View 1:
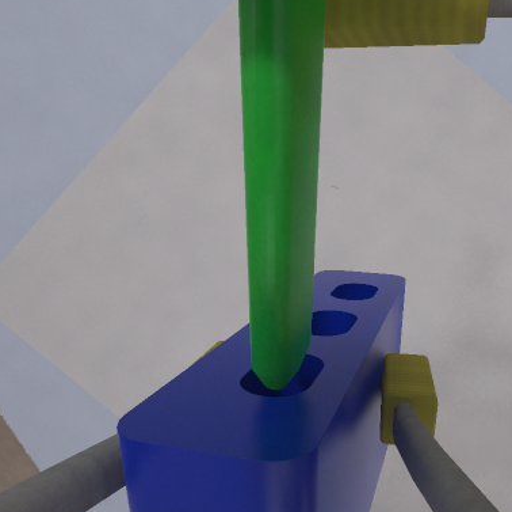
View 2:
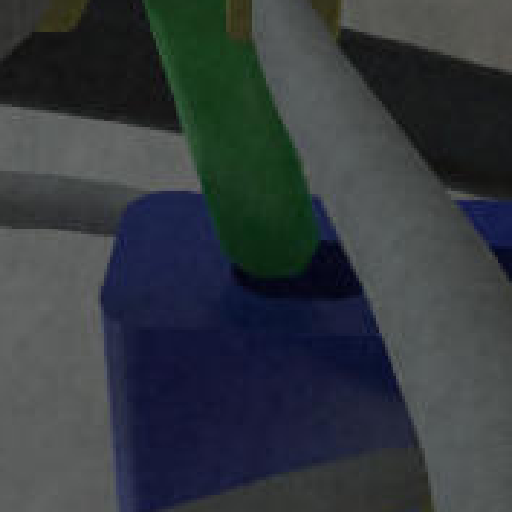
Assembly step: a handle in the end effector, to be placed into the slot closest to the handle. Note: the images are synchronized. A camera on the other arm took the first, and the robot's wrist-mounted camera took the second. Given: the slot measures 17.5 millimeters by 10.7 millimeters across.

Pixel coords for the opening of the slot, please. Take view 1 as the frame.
(284, 372)
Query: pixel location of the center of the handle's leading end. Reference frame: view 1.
(281, 375)
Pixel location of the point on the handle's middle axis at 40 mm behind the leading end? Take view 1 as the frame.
(284, 60)
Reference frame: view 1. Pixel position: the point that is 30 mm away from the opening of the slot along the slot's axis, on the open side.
(281, 162)
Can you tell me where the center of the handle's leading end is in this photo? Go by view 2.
(276, 265)
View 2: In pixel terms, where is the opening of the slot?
(302, 268)
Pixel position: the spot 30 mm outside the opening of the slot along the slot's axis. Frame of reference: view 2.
(303, 52)
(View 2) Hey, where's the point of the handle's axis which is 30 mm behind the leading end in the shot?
(219, 64)
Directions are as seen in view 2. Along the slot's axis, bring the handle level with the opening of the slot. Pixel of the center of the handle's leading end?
(276, 271)
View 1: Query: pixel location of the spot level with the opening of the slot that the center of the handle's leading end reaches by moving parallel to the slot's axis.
(282, 380)
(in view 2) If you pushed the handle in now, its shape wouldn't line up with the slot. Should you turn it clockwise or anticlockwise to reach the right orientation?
Turn it anticlockwise.
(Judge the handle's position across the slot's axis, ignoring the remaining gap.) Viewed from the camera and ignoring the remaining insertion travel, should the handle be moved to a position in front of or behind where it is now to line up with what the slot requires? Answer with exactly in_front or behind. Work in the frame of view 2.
behind
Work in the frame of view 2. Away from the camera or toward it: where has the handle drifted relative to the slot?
Toward it
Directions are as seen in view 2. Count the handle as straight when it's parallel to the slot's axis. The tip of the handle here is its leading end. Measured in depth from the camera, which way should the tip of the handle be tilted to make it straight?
Toward the camera
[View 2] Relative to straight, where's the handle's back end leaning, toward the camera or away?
It's leaning toward the camera.
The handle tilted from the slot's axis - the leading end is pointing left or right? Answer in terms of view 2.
right
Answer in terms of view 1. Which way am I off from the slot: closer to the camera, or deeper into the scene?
Closer to the camera.
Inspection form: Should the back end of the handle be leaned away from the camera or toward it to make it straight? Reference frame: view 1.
The back end should be leaned 13° away from the camera.
